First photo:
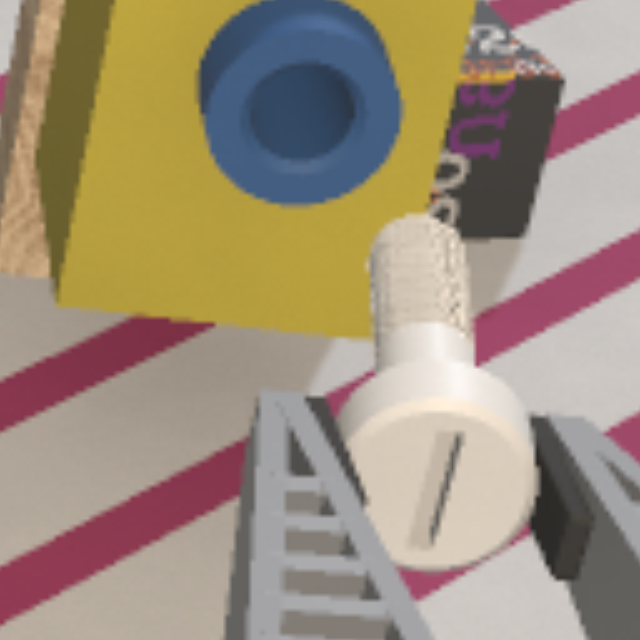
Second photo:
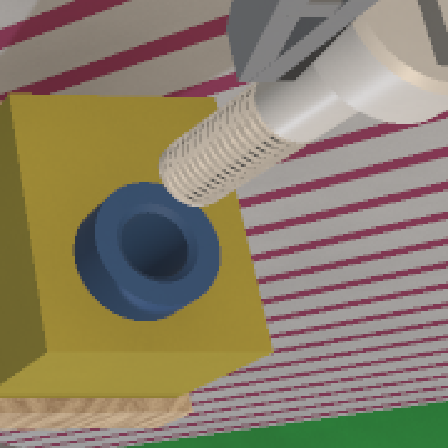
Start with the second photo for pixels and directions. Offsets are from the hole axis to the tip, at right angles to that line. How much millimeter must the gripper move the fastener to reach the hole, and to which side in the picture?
8.3 mm to the right

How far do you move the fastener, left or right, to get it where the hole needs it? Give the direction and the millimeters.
8.3 mm right

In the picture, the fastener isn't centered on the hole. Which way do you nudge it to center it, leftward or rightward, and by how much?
Rightward, 8.3 mm

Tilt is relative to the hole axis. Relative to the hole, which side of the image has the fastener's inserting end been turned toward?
Left

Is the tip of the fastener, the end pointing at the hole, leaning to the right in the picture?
No

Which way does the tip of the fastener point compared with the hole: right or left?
Left
